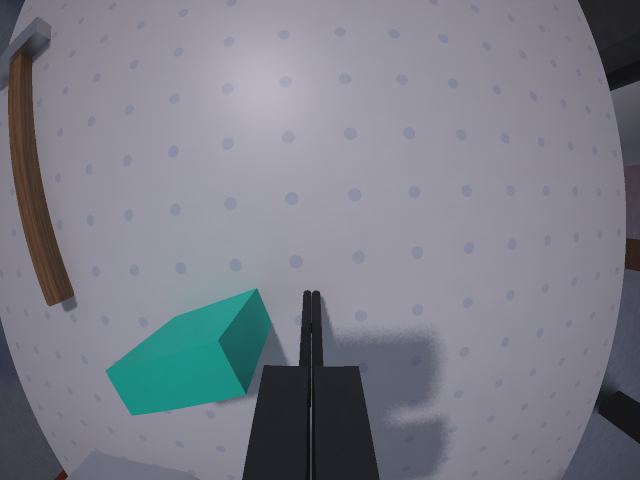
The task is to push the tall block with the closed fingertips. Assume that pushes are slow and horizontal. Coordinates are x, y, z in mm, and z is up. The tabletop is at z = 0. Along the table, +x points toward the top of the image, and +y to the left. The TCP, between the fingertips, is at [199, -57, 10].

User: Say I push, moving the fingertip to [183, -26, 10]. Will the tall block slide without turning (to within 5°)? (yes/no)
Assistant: no
